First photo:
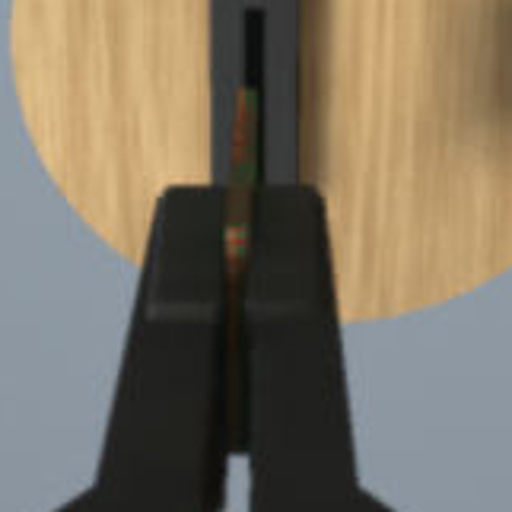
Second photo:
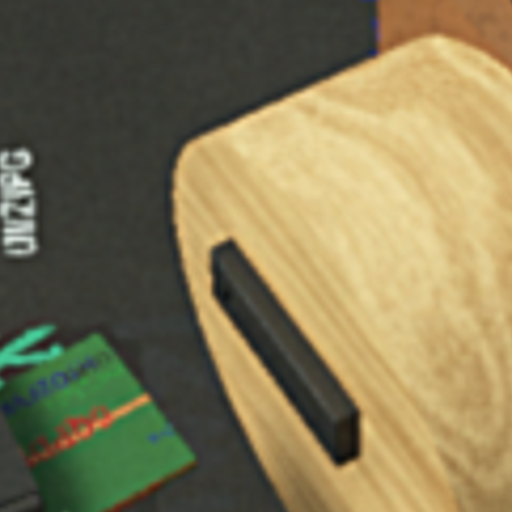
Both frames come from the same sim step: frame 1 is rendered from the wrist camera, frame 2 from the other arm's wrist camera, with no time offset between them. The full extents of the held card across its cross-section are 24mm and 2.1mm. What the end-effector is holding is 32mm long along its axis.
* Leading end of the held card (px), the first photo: (247, 187)
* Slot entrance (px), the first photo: (254, 100)
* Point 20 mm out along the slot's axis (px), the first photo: (249, 183)
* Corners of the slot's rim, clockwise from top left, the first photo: (242, 7), (265, 7), (265, 190), (243, 190)
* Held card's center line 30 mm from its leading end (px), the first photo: (238, 332)
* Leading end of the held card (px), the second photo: (148, 398)
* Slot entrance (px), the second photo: (271, 357)
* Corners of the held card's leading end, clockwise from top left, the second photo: (99, 332), (197, 458), (198, 467), (100, 342)
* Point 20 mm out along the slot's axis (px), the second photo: (134, 424)
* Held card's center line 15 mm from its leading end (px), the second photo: (46, 454)
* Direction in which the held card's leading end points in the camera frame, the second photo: [0.84, -0.47, 0.29]
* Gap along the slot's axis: 16.8 mm
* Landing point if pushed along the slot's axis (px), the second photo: (261, 343)
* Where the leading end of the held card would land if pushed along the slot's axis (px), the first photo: (251, 118)

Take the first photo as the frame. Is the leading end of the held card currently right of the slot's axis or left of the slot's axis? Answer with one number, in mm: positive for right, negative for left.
-0.3

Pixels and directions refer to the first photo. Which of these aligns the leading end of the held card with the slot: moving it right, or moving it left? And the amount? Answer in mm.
Right, 0.3 mm

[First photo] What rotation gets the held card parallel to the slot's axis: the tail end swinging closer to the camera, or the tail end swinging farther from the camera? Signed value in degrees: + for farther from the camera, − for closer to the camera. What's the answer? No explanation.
3

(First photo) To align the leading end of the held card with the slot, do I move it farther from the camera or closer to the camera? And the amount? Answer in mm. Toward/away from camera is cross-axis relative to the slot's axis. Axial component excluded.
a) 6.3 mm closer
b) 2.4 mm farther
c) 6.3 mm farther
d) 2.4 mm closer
d

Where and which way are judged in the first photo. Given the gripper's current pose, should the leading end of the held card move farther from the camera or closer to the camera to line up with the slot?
Closer
